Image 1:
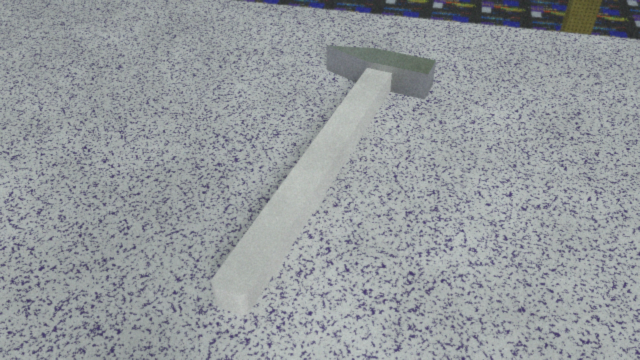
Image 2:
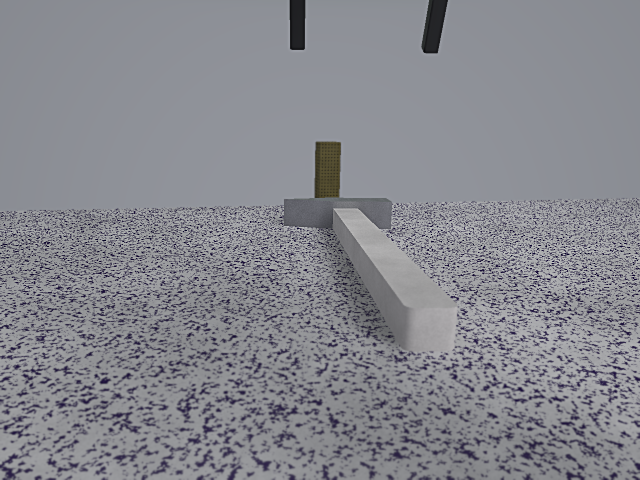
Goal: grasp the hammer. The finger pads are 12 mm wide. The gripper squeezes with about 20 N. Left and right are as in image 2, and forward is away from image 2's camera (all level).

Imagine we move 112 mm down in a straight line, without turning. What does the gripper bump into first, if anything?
Nothing
